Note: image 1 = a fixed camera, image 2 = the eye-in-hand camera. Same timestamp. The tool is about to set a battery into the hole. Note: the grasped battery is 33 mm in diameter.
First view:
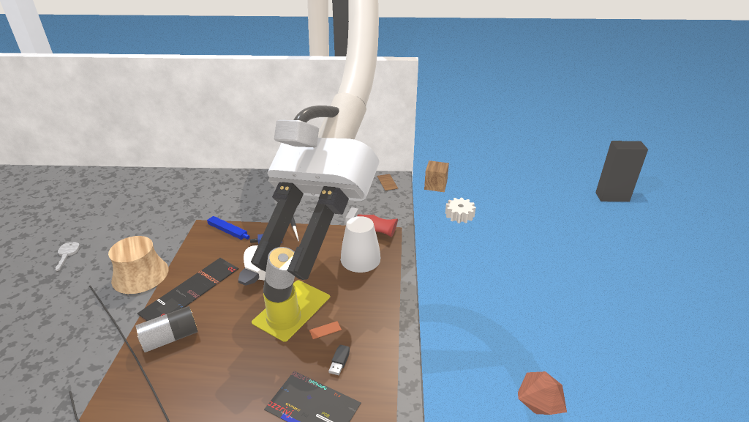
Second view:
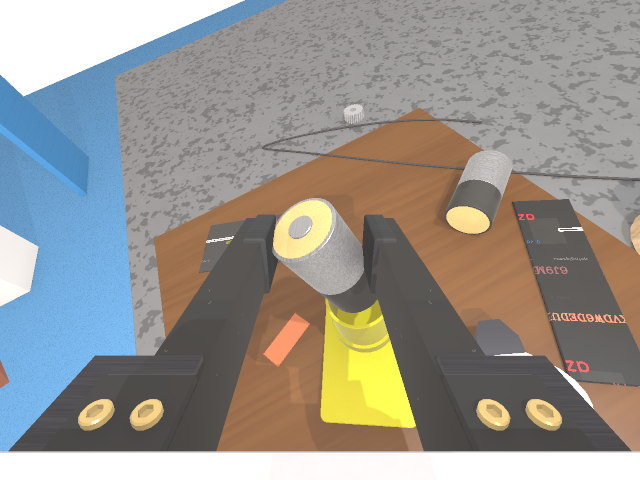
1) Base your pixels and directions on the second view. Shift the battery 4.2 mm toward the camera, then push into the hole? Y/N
No. Tilt the battery's rear end 16 deg right and 3 deg toward the camera, pivoting on its tip. Then make that move, and guide it straight in.
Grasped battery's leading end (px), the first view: (277, 291)
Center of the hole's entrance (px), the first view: (279, 291)
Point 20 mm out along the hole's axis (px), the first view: (277, 279)
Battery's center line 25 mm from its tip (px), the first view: (279, 278)
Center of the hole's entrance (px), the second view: (357, 295)
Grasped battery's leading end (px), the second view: (355, 285)
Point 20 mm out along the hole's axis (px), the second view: (353, 280)
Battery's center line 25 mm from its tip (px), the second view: (337, 265)
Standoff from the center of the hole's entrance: 4.9 mm
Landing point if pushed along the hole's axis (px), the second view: (356, 289)
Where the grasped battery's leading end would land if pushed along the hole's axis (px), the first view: (277, 293)
